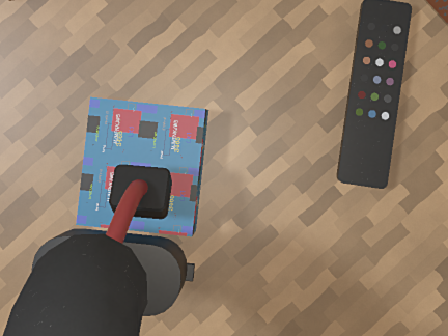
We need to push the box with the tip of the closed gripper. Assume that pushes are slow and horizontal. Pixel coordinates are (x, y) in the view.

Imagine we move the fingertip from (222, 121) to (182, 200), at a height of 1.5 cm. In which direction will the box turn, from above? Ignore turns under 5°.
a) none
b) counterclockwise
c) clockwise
c
